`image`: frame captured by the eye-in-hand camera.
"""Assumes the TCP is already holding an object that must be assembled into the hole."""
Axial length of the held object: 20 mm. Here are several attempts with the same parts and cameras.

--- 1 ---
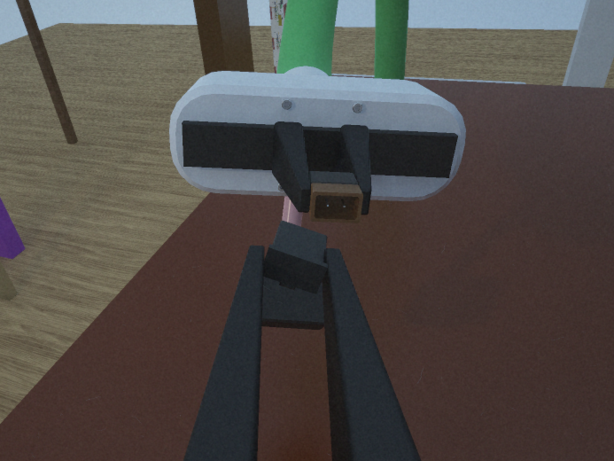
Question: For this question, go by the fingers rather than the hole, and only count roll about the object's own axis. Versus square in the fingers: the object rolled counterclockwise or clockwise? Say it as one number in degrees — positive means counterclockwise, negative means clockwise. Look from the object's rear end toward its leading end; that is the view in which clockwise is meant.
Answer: -14.6
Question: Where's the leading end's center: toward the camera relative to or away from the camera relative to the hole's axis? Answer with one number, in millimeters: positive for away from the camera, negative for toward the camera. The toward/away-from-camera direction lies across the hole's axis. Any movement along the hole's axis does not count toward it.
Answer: -4
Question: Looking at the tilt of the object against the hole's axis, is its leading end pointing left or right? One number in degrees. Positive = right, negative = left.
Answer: 8.2
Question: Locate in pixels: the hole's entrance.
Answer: (336, 207)

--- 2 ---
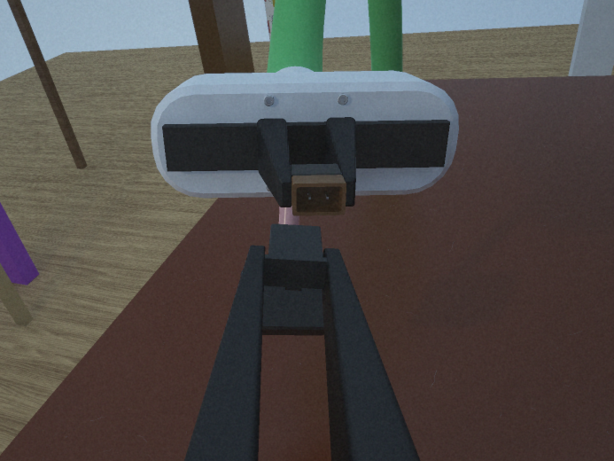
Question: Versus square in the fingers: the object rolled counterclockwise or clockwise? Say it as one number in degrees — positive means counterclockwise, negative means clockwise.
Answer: 0.1
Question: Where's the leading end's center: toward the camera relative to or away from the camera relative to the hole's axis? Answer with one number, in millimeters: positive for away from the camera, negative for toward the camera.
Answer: 3
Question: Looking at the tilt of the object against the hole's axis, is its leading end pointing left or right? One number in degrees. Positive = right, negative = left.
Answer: 3.4
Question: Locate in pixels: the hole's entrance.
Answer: (319, 199)

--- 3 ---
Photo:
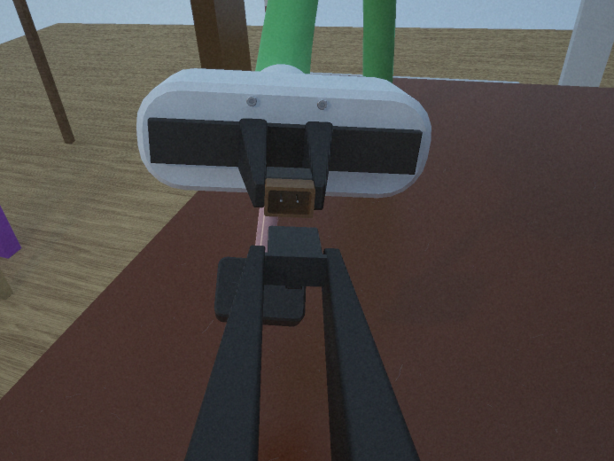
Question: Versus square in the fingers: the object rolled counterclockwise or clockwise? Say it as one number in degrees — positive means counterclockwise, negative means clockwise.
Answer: 0.0
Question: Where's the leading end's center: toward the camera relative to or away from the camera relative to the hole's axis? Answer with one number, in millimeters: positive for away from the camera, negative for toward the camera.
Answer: 0
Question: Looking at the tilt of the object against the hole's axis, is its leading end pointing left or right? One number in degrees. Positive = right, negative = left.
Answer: 0.0
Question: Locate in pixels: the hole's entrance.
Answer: (289, 202)
